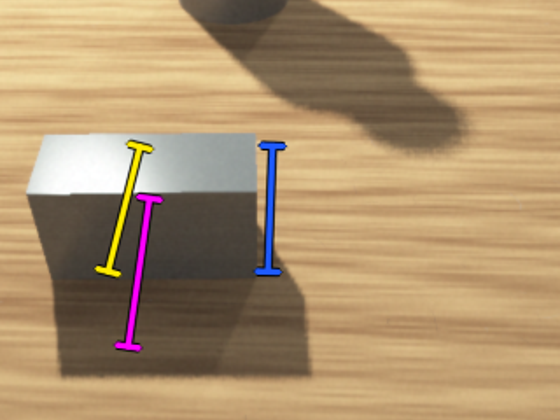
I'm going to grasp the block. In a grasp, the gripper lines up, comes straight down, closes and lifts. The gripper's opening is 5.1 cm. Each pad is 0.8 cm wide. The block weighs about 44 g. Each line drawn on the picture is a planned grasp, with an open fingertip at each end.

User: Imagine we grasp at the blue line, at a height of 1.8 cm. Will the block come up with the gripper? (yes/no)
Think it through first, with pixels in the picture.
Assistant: Open fingertips: (267, 271) and (272, 145)
Way in: clear.
The fingers overlap it by 1.7 cm from their tips.
They only catch its edge, so the first finger pushes it aside.
Answer: no
